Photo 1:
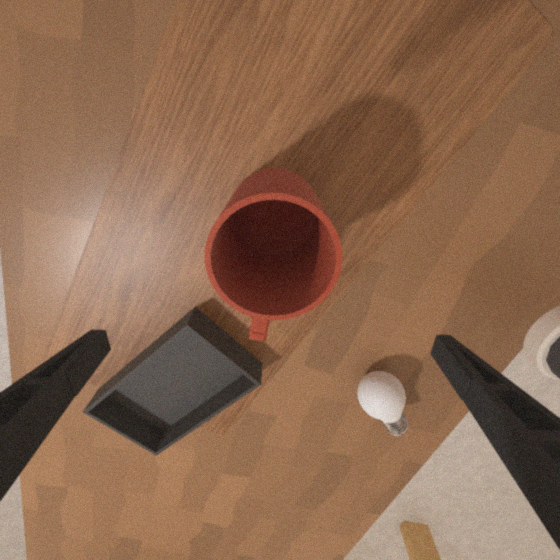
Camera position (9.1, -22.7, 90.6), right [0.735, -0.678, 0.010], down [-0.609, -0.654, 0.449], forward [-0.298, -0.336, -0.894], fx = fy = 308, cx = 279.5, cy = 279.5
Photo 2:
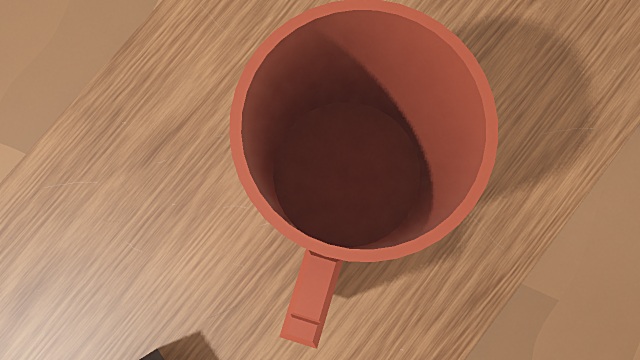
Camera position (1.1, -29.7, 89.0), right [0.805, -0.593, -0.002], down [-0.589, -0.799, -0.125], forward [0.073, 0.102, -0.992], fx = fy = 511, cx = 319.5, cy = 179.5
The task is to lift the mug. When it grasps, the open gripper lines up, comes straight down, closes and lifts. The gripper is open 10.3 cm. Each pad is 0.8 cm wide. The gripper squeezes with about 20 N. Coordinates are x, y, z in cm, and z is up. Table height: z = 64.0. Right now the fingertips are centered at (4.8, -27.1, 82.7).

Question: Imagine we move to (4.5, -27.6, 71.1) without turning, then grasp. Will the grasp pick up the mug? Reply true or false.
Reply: true

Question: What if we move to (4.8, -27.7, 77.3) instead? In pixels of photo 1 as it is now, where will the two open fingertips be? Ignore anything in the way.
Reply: (174, 275) and (387, 279)

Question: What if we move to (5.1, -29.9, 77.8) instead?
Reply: (213, 306) and (423, 310)

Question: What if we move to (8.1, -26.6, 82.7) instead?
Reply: (162, 263) and (527, 270)
